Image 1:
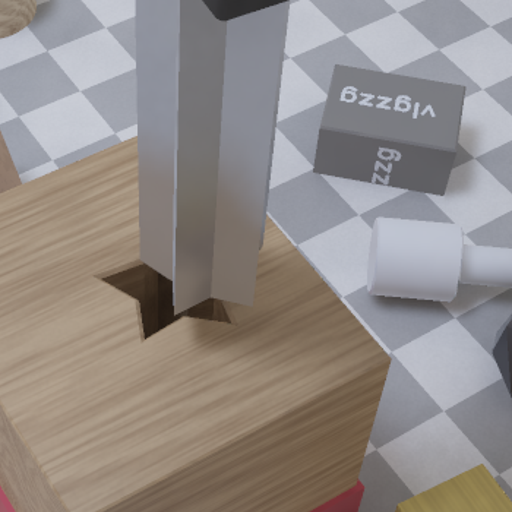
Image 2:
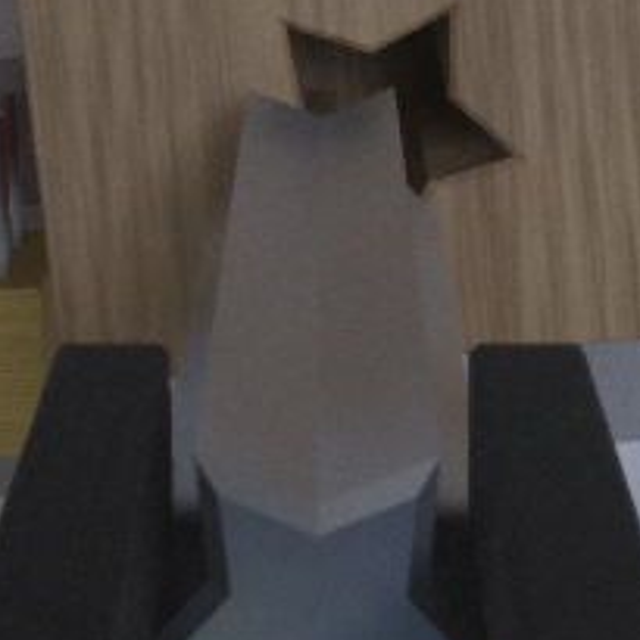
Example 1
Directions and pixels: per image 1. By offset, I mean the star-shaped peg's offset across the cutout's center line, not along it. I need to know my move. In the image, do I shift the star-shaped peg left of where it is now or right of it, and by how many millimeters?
Left of it, 5 mm

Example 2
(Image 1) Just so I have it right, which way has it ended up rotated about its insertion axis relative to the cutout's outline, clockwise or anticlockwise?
Clockwise

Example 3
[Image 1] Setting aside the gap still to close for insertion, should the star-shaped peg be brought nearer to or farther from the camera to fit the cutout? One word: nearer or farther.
farther

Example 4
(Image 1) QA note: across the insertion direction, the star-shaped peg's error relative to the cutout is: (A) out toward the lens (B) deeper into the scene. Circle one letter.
A

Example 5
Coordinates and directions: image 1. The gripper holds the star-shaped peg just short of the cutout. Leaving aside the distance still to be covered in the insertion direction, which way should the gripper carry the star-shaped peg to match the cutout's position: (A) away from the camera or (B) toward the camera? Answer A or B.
A
